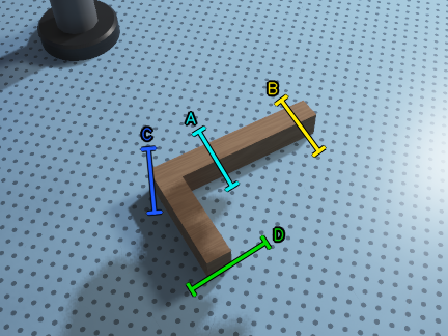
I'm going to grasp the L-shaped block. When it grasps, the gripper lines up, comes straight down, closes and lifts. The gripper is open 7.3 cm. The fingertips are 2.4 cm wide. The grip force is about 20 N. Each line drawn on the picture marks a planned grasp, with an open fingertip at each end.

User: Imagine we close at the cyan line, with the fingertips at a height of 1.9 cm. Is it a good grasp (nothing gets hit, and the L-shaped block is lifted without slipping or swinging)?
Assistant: Yes.
